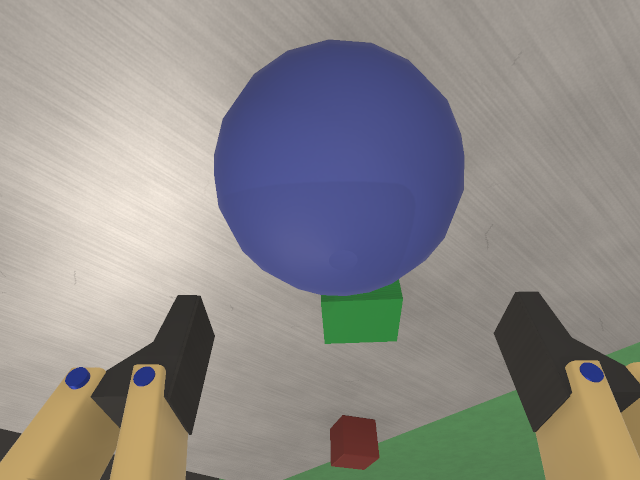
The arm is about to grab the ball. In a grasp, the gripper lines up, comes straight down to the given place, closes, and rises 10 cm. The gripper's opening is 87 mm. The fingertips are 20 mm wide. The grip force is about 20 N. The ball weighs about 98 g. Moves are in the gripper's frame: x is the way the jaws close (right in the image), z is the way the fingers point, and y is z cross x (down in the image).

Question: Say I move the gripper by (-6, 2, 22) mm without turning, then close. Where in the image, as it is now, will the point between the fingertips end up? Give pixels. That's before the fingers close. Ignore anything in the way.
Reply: (333, 264)

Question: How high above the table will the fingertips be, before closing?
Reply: 37 mm

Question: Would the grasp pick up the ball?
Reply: No

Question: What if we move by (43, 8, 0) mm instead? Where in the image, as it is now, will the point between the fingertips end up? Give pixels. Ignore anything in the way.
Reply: (493, 329)

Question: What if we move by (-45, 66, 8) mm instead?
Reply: (242, 393)
